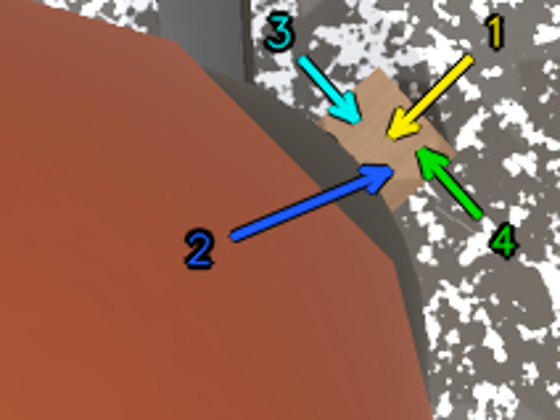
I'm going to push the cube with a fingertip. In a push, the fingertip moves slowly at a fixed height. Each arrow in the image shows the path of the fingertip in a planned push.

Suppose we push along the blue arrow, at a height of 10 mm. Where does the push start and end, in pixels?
From (234, 236) to (386, 171)

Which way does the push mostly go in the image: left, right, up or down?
right

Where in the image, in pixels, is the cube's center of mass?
(378, 147)

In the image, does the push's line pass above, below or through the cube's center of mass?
Below it

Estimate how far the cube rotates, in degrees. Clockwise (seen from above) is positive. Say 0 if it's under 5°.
-35
